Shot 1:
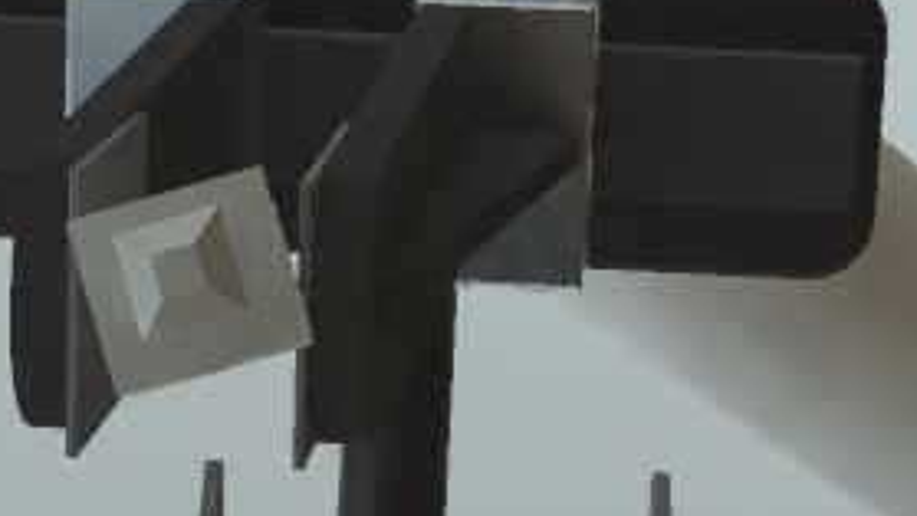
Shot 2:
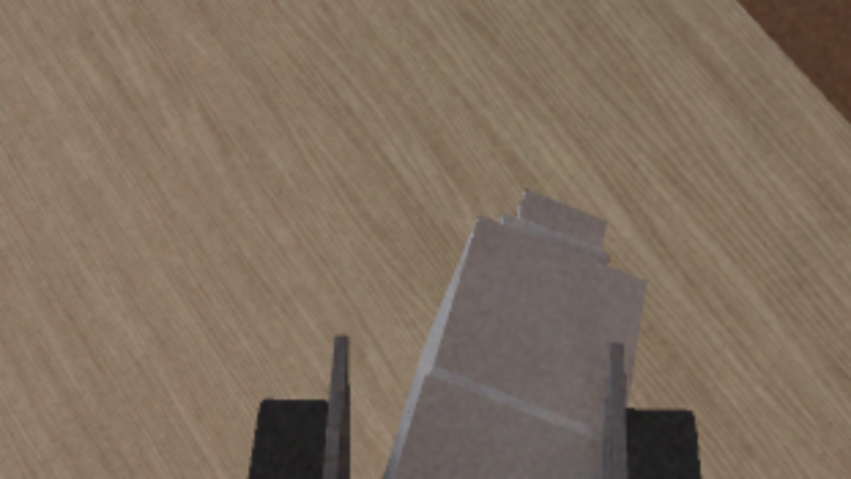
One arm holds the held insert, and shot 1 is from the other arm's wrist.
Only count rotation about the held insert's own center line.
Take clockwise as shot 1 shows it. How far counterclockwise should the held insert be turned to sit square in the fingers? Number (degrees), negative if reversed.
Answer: -19.3
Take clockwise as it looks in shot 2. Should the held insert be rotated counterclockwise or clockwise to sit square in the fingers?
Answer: Counterclockwise
